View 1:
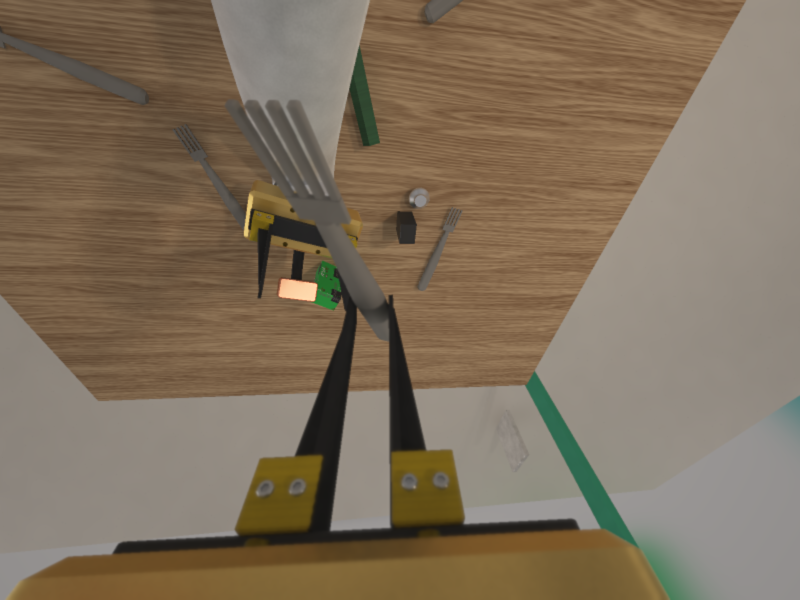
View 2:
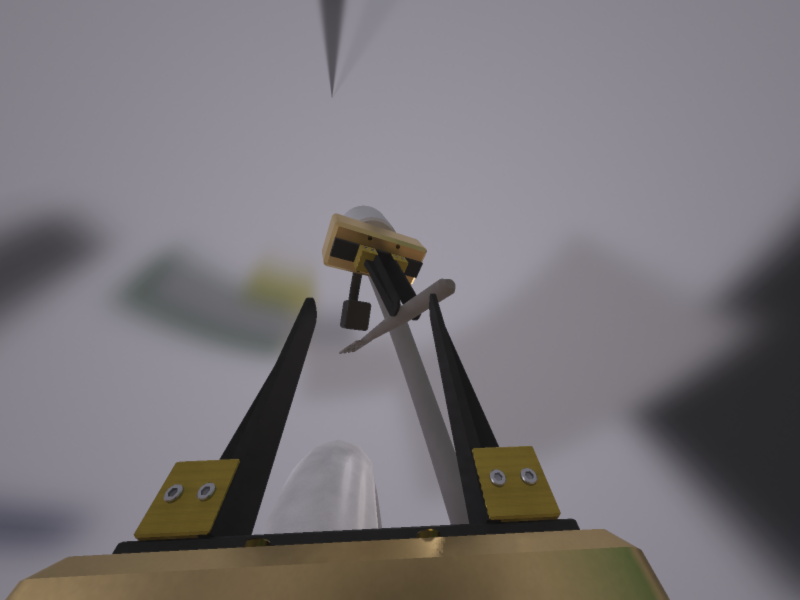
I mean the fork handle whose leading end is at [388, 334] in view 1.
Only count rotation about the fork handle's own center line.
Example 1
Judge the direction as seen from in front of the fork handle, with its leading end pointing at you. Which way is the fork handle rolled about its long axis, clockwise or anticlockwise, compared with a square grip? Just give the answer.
anticlockwise
